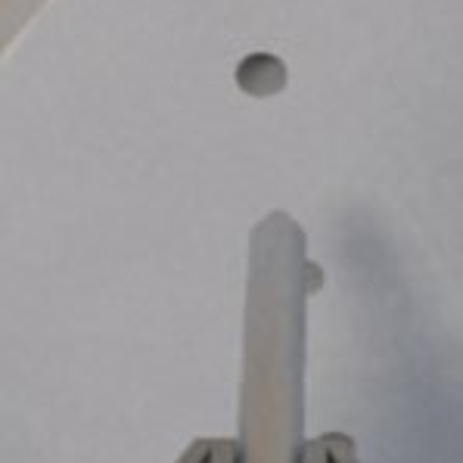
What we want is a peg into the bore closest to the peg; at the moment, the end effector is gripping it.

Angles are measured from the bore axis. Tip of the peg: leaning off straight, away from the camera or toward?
Toward

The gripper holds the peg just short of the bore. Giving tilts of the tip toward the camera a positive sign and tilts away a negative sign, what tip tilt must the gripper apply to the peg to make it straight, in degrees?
-3°

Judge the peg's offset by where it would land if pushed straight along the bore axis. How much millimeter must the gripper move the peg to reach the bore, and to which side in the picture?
2.1 mm to the left

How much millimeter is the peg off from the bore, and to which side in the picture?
2.1 mm to the right
